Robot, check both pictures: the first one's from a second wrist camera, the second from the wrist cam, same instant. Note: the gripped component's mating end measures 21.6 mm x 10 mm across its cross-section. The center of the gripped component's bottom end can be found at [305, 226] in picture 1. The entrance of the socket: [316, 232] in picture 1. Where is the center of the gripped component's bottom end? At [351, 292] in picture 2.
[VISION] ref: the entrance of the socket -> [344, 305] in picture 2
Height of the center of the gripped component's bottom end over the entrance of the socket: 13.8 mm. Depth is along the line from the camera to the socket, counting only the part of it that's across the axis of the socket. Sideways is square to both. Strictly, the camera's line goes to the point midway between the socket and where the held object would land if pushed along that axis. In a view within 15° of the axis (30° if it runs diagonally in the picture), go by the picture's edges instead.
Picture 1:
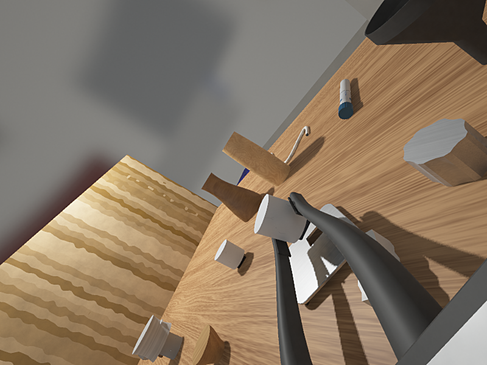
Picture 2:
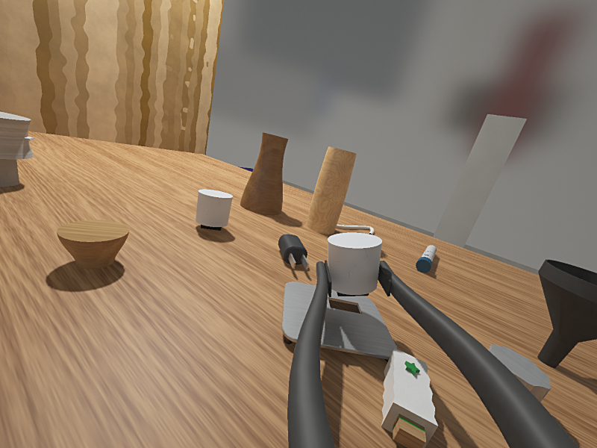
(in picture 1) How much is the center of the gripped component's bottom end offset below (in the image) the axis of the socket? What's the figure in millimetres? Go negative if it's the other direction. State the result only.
+0.7
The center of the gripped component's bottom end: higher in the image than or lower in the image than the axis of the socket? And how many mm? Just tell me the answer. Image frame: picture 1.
0.7 mm lower
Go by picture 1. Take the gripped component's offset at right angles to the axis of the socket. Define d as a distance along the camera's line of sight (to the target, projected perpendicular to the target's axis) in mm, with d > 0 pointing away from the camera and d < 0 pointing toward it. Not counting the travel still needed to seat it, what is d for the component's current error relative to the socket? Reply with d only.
-3.1
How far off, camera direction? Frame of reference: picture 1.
3.1 mm too close to the camera.
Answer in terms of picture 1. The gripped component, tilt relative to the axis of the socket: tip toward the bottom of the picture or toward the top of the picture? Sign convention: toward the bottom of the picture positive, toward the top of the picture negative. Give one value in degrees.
-14
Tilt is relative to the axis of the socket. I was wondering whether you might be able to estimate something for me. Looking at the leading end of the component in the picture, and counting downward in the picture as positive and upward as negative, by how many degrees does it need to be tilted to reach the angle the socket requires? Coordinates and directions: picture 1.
+14°
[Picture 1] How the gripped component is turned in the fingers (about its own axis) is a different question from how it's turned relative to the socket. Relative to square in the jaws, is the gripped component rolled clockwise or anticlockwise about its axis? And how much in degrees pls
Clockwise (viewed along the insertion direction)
0°
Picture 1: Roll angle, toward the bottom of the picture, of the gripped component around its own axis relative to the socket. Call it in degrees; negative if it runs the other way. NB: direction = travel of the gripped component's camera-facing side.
+1
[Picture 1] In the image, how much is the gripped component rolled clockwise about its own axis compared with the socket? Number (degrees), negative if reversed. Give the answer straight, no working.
+1
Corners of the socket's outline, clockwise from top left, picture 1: [322, 218], [328, 226], [310, 247], [305, 238]
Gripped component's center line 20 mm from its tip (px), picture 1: [283, 220]
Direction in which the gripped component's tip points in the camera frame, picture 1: [0.95, 0.29, 0.09]
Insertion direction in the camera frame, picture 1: [0.84, 0.52, 0.15]
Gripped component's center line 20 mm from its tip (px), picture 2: [352, 267]
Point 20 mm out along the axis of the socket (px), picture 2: [352, 282]
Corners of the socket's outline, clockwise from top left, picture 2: [327, 297], [358, 303], [362, 314], [330, 307]
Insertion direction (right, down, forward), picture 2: [-0.24, 0.92, 0.30]
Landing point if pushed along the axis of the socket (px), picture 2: [345, 308]
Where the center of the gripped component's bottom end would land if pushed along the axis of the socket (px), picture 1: [318, 234]
